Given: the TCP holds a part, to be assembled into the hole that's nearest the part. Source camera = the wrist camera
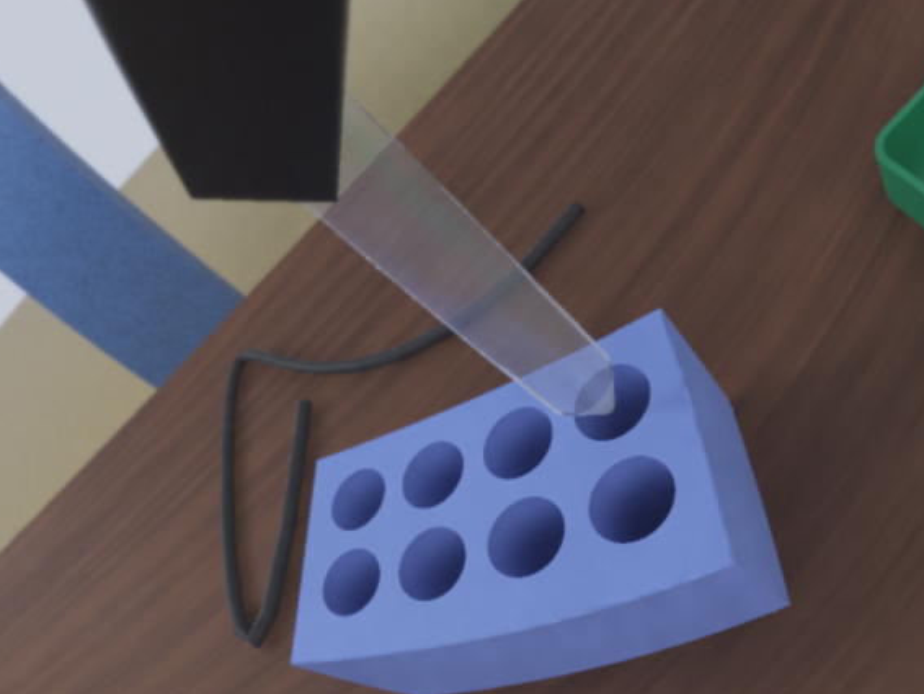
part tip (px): (606, 406)
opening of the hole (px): (611, 401)
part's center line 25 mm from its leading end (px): (545, 351)
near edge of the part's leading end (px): (611, 411)
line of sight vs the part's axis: 35.4°
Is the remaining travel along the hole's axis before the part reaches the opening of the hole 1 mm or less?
no
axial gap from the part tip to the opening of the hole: 5.3 mm
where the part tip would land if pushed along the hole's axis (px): (617, 416)
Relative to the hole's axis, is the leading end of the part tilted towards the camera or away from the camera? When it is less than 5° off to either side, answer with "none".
none
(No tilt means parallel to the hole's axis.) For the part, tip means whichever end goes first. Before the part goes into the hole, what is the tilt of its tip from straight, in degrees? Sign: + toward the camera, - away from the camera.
-1.9°
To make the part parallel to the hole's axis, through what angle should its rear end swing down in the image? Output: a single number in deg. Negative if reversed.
-0.9
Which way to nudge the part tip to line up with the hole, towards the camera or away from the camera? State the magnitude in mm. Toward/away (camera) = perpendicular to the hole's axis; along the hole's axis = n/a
4.0 mm away
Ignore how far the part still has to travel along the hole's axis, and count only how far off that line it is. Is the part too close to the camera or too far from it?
Too close
